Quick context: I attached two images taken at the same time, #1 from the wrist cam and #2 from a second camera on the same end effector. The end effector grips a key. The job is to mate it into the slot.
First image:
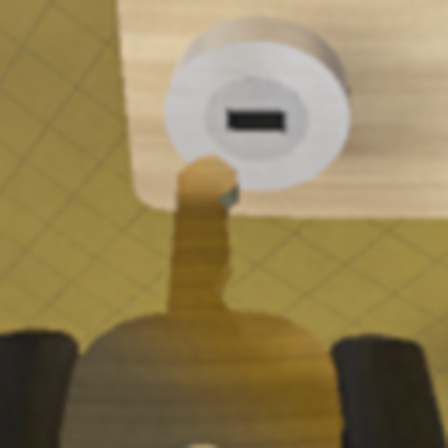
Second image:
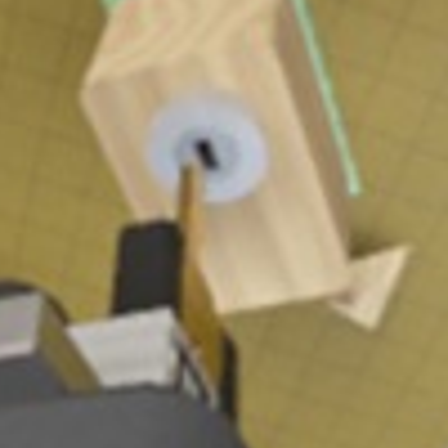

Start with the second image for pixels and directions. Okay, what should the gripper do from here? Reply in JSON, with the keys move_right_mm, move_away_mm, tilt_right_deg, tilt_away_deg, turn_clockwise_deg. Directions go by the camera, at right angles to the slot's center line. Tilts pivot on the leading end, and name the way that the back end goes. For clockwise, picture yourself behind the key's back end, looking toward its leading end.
{"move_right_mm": 1.8, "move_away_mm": 3.9, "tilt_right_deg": -5, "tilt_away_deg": -5, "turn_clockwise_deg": 1}
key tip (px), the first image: [209, 164]
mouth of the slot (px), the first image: [256, 120]
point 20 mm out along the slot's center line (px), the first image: [238, 236]
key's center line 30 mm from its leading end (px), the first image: [203, 382]
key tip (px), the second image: [194, 166]
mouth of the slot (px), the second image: [207, 155]
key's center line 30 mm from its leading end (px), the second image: [186, 301]
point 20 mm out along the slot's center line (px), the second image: [194, 225]
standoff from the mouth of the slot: 9 mm
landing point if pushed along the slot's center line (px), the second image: [200, 135]
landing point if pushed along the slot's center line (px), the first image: [219, 117]
